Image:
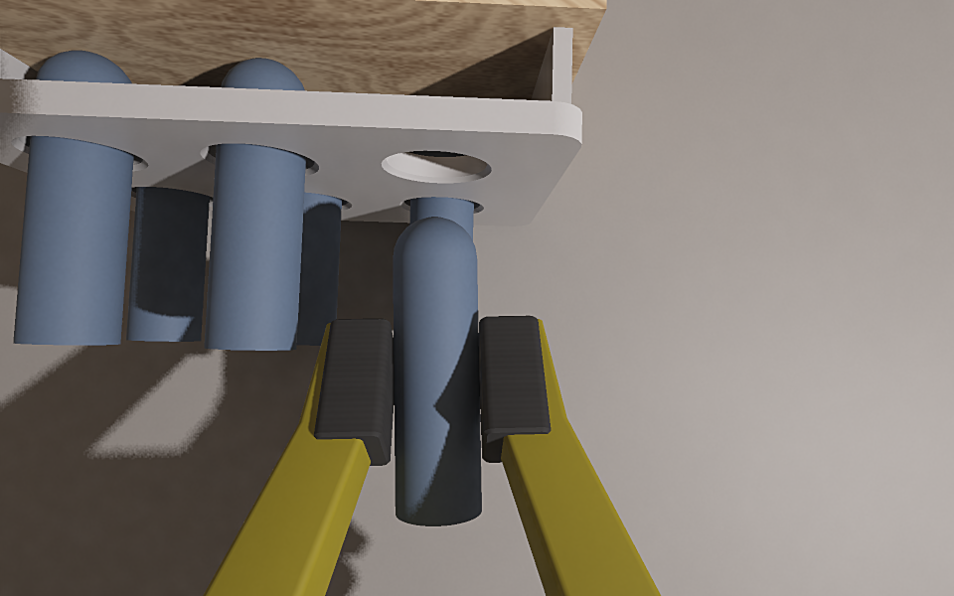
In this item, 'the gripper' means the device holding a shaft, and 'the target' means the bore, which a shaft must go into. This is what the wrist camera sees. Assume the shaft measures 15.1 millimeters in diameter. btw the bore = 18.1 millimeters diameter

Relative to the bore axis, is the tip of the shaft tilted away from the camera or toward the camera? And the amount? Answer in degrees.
0°
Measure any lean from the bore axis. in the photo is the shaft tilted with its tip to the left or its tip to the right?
left
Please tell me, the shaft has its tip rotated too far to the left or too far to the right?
Too far to the left.
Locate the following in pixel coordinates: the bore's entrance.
(436, 168)
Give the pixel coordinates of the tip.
(434, 218)
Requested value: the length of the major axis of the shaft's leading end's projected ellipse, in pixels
17 px
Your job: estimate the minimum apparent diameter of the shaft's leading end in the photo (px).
3 px
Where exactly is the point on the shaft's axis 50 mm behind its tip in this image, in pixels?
(438, 501)
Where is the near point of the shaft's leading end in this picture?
(434, 216)
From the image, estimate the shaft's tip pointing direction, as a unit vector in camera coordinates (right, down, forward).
[-0.02, -1.00, 0.06]
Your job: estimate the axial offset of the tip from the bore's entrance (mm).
9.1 mm
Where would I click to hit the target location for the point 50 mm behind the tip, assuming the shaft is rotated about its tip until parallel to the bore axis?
(425, 501)
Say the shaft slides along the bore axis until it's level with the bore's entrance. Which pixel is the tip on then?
(436, 168)
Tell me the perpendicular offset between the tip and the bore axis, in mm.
0.1 mm
